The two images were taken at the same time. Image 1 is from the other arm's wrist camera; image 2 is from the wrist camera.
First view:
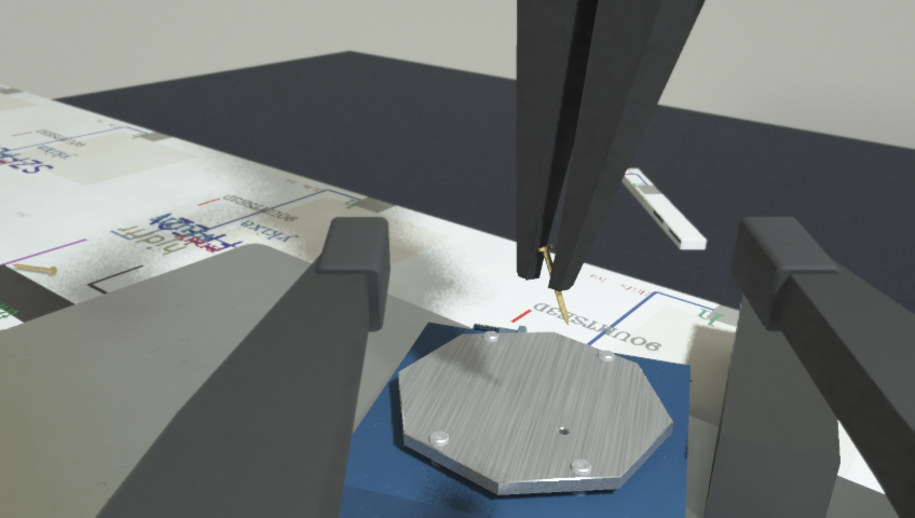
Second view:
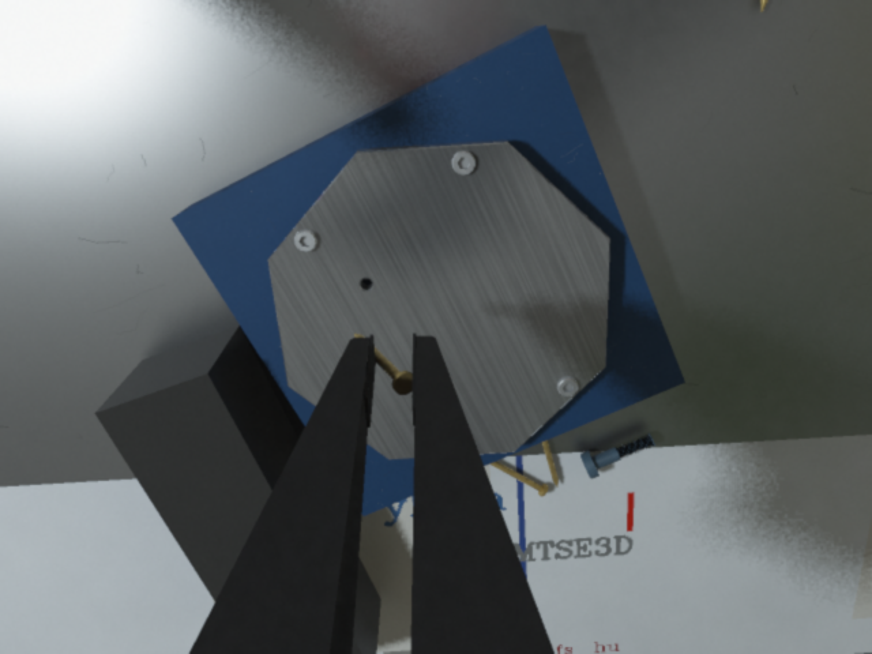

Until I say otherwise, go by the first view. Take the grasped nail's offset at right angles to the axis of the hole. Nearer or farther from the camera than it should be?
nearer
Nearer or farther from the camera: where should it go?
farther
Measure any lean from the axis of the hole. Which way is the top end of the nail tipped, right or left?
It's tipped left.
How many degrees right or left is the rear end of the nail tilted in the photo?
22° left.
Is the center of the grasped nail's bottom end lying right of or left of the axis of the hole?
Left
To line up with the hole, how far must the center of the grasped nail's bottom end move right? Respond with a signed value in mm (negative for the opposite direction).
2.0
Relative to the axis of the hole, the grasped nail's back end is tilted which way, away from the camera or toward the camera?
Away
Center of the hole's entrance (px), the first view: (563, 430)
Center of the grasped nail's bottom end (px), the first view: (568, 325)
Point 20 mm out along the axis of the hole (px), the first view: (568, 380)
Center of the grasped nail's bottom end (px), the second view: (354, 333)
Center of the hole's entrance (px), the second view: (366, 284)
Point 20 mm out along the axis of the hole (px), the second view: (360, 310)
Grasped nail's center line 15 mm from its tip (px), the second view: (381, 360)
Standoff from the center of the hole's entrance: 41.6 mm
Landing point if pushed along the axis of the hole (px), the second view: (368, 275)
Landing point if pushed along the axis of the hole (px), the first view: (557, 433)
